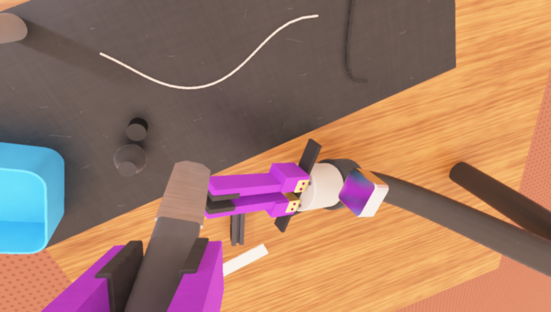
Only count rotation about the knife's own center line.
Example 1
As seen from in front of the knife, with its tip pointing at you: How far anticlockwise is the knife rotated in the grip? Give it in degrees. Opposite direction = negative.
18
